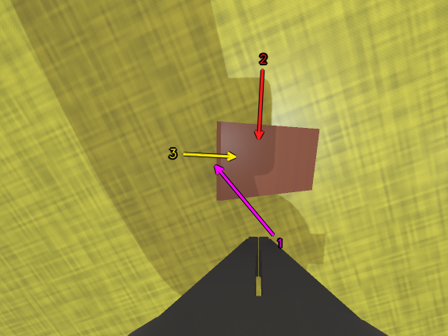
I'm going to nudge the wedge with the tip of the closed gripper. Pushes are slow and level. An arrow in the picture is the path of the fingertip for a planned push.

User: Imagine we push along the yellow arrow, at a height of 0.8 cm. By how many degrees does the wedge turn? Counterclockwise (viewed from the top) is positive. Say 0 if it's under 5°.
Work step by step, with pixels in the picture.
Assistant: The push goes from (183, 154) to (234, 156).
In the picture, it goes mostly right.
The center of mass is at (258, 159).
The push's line passes through the center of mass.
Pushing right, through the center of mass, slides it with almost no turn.
Answer: 0
